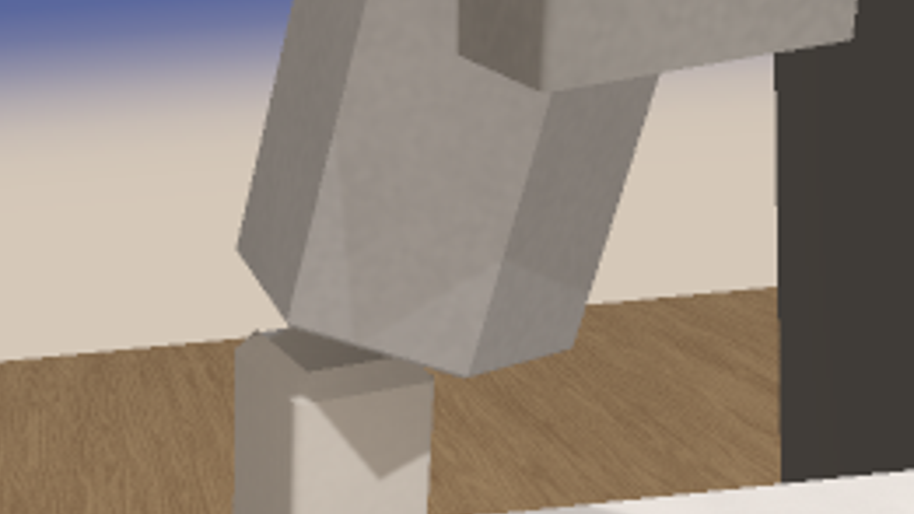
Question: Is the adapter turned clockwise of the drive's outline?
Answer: No.
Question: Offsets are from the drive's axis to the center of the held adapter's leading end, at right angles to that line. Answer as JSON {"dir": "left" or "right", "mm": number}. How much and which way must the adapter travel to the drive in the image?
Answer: {"dir": "left", "mm": 4}
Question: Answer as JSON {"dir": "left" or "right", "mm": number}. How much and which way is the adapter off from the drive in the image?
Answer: {"dir": "right", "mm": 4}
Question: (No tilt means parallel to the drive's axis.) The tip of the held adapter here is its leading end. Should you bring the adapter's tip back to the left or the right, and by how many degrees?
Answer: The right, 12°
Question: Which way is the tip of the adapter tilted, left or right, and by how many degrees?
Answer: Left, 12 degrees
